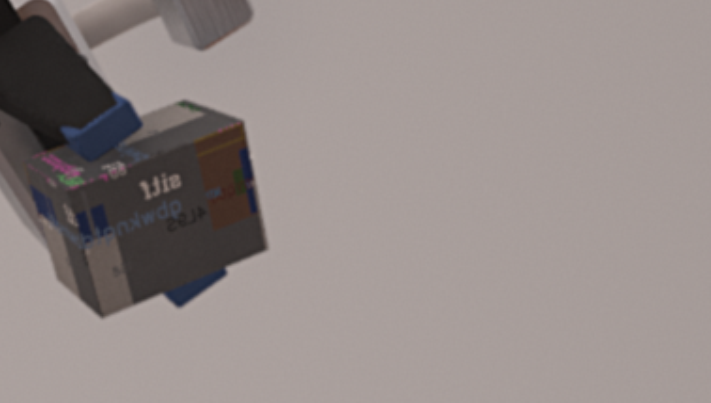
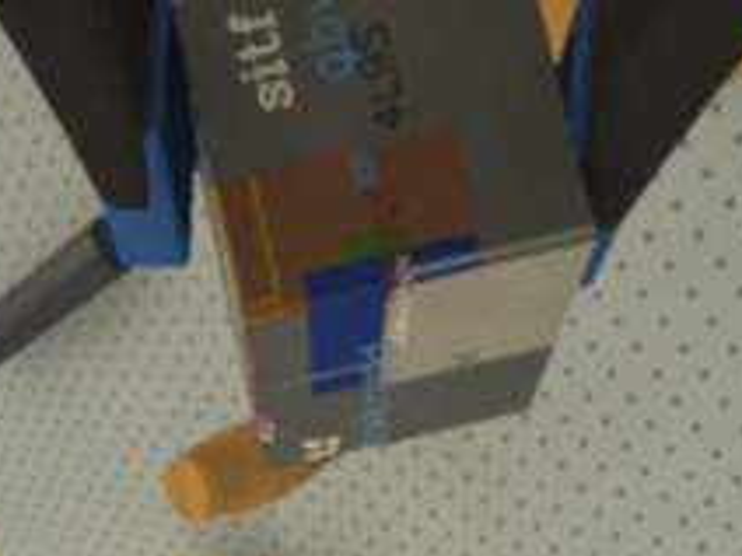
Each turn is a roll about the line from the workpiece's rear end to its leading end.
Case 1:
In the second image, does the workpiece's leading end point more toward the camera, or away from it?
Away

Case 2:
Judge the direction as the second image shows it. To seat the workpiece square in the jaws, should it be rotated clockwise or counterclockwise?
Clockwise
